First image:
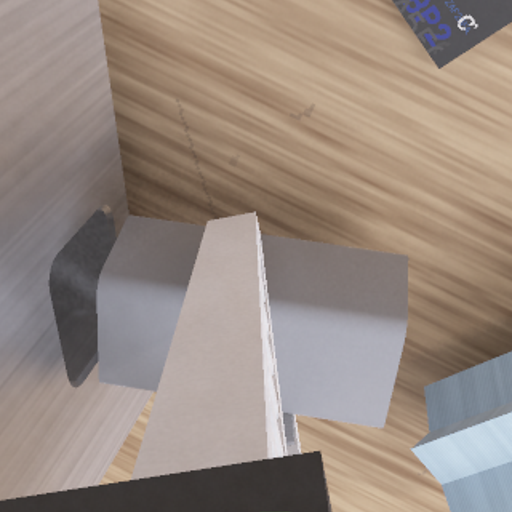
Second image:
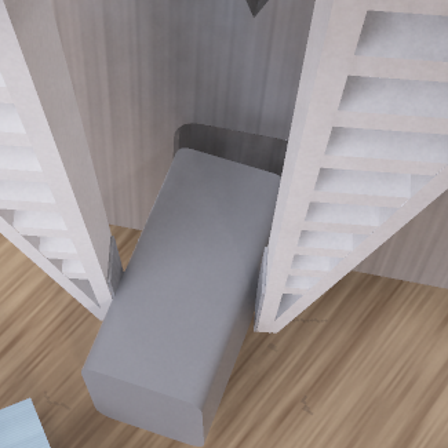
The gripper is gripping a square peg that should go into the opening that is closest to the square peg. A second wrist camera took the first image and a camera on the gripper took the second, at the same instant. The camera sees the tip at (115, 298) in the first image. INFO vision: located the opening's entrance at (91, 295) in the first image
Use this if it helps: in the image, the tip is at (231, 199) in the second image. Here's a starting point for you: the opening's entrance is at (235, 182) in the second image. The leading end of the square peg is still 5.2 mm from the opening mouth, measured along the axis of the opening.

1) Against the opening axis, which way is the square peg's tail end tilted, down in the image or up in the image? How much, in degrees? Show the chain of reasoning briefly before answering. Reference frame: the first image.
Tip at (115, 298)
50 mm back along its center line: (376, 338)
If it were straight, that would be at (376, 325)
The difference has a component of 12.5 px down in the image
At about 5.52 px/mm, that's 12.5 / 5.52 = 2.3 mm
Its tail end leans asin(2.3 / 50) = 3° that way, so its tip points up in the image
So: Down, 3°
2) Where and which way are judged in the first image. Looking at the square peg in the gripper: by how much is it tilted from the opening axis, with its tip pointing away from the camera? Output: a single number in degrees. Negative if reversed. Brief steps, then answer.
If it were straight, the square peg would be seen about 66° from end-on
It's seen about 78° from end-on
Its tail end leans 78 - 66 = 12° farther from the camera, so its tip points closer to the camera
So: -12
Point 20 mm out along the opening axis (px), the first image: (188, 305)
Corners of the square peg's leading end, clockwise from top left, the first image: (131, 208), (131, 312), (98, 390), (96, 280)
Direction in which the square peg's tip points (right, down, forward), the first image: [-0.98, -0.15, 0.09]
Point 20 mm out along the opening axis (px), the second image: (218, 251)
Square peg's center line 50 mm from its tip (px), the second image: (151, 395)
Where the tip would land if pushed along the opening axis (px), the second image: (235, 181)
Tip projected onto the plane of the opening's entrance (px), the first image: (90, 295)
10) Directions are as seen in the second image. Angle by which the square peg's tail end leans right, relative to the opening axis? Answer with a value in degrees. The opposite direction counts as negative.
-8
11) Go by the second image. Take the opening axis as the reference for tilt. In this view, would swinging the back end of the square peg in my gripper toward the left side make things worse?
Yes
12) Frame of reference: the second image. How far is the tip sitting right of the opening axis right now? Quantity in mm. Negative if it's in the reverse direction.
0.0
